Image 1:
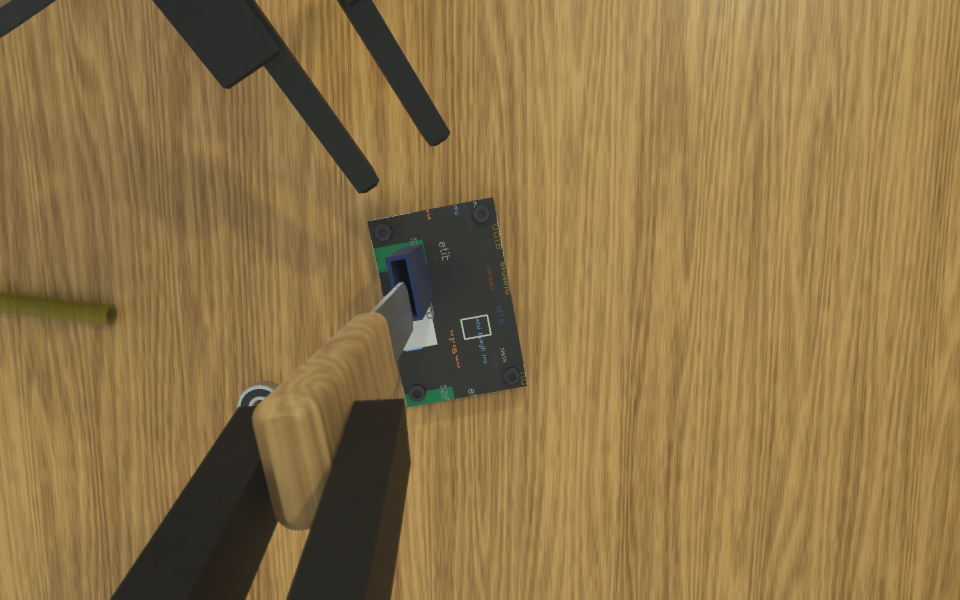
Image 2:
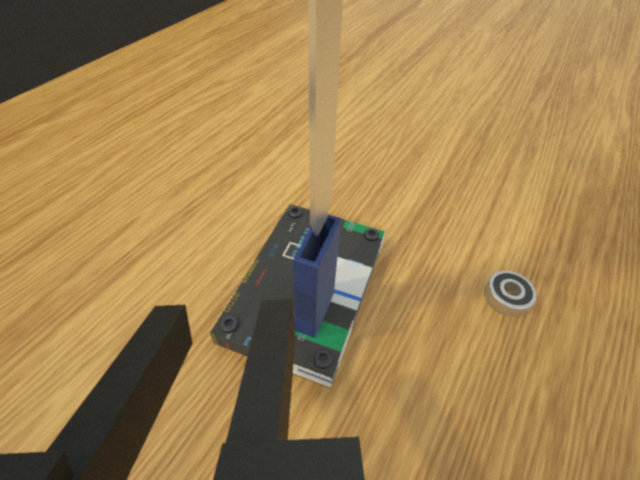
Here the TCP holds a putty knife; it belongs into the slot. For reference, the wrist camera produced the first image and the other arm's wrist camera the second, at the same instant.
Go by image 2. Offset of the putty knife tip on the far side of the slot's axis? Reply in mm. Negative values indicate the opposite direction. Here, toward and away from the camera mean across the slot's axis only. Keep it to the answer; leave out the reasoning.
4.6

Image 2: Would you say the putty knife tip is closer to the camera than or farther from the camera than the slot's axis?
Farther

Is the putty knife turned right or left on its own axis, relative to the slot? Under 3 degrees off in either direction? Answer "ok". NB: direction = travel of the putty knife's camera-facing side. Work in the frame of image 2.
ok

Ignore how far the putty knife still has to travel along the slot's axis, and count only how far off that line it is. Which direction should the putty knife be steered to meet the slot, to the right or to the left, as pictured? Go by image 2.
It should be steered to the left.

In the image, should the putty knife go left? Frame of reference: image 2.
Yes

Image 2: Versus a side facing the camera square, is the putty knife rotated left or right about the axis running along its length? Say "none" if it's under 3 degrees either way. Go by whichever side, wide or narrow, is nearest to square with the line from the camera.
Left

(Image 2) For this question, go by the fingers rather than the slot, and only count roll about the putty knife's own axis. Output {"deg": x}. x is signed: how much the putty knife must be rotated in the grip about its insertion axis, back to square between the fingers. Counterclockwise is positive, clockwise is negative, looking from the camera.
{"deg": -7}

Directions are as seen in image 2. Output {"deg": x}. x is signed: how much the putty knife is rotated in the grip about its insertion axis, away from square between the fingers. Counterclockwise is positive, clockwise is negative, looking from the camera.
{"deg": 7}

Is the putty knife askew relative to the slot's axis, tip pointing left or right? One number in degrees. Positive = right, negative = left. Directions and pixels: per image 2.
1
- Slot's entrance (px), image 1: (403, 289)
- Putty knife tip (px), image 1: (408, 302)
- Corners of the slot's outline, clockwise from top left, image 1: (390, 261), (405, 259), (417, 316), (402, 318)
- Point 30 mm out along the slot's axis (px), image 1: (390, 304)
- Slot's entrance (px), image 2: (318, 237)
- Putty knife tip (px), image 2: (321, 226)
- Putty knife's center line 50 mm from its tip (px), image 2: (325, 74)
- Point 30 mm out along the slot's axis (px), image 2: (321, 159)
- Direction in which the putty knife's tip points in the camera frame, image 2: [-0.01, 0.65, 0.76]
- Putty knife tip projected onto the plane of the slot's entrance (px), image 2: (321, 226)
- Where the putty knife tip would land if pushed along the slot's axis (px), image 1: (408, 302)
